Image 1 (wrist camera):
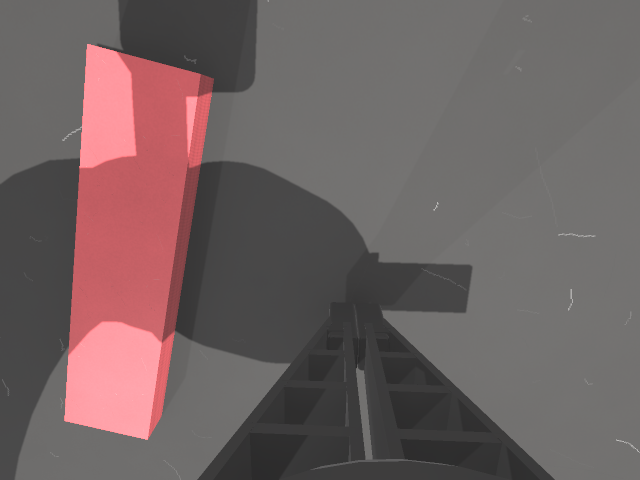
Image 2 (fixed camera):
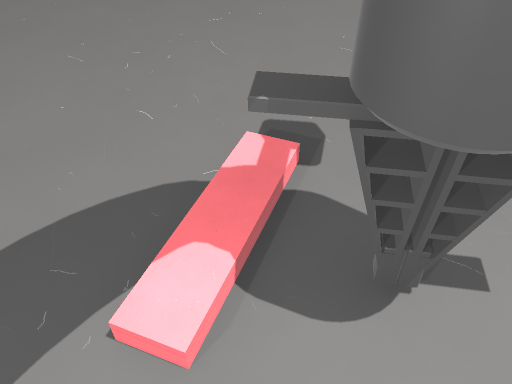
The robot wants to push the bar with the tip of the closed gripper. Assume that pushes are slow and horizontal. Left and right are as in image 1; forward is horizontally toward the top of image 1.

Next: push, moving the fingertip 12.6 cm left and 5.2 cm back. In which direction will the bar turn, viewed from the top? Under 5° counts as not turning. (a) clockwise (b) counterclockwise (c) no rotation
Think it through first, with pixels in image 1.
The push goes from (354, 317) to (67, 417).
In image 1, it goes mostly left.
The center of mass is at (131, 266).
The push's line passes below the center of mass.
Pushing left, below the center of mass, turns it clockwise.
Answer: a

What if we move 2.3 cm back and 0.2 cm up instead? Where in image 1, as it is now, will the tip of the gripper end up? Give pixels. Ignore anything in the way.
(353, 370)

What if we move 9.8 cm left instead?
(110, 313)
